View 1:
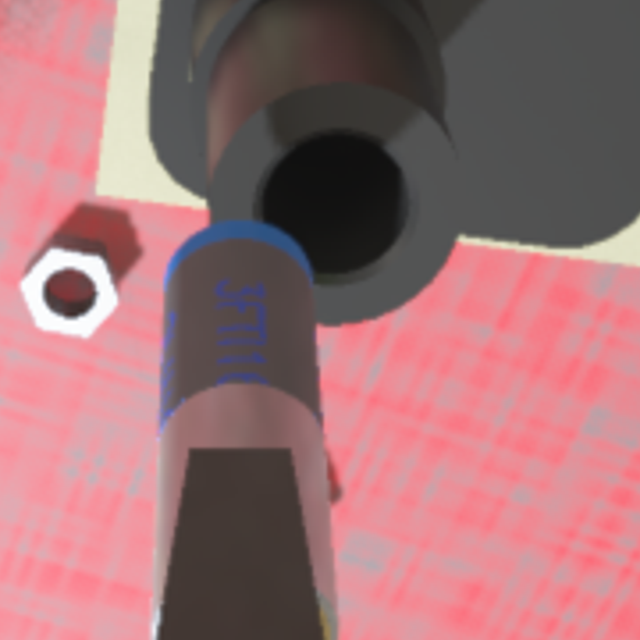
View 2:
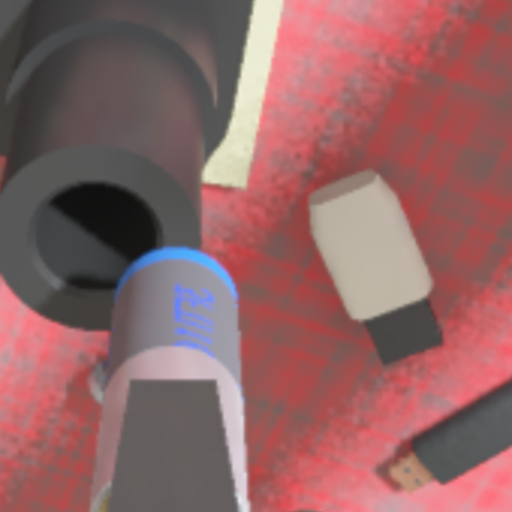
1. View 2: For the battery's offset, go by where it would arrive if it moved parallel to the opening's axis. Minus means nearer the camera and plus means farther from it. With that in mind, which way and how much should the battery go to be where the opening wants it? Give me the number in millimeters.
+1.9 mm

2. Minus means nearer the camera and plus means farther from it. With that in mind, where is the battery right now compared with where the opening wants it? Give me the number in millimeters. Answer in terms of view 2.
-1.9 mm

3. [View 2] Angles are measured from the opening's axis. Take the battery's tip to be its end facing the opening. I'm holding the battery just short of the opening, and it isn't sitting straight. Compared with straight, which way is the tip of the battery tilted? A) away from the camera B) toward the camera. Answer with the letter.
A

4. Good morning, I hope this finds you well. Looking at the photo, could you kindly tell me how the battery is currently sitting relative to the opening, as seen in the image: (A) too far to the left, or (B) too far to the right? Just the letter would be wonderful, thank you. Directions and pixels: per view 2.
B
